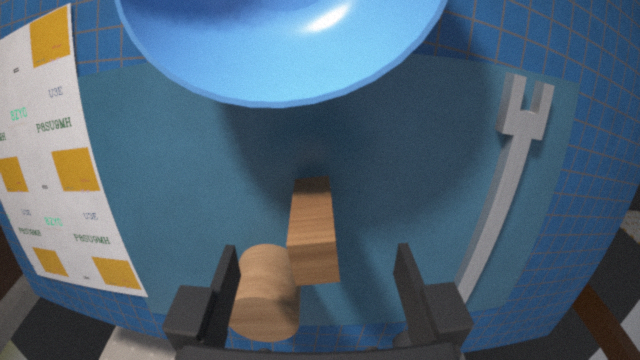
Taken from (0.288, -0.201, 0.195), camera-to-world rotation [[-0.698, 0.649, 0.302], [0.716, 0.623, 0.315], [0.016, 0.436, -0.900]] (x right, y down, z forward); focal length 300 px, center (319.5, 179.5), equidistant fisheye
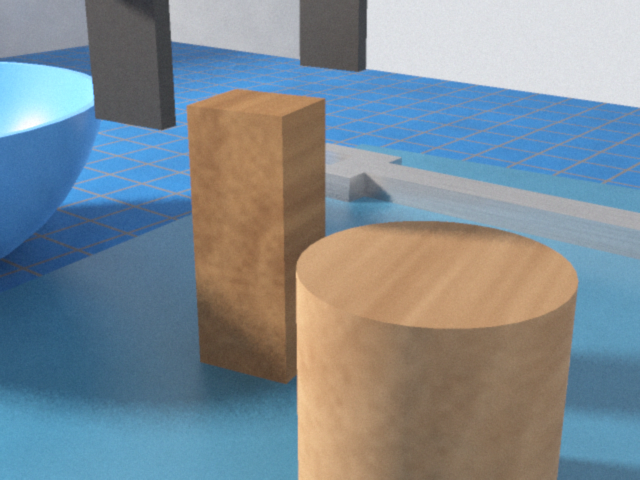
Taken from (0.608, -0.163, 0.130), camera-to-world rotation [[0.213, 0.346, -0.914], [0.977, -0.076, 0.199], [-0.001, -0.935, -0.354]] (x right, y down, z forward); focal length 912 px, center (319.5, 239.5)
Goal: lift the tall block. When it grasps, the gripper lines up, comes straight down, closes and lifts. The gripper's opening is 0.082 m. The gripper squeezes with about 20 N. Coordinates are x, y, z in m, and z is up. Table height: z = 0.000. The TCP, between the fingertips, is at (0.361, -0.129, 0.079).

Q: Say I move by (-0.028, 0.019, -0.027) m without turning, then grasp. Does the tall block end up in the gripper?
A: No.

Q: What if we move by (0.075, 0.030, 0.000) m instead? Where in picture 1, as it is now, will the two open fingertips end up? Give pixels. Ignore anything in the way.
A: (215, 337) and (333, 341)

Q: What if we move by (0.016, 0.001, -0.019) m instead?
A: (230, 254) and (368, 254)

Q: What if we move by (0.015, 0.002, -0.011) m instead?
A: (231, 264) and (373, 263)

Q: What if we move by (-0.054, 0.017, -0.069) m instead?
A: (329, 161) and (444, 161)
